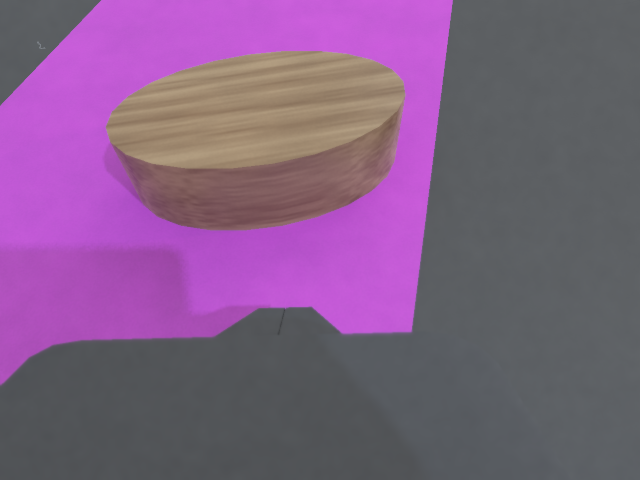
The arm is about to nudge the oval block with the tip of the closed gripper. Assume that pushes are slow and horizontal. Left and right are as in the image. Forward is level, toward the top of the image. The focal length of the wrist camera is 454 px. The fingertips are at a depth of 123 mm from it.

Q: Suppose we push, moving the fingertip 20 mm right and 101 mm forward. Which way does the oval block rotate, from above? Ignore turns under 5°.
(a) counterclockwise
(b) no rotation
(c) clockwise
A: a
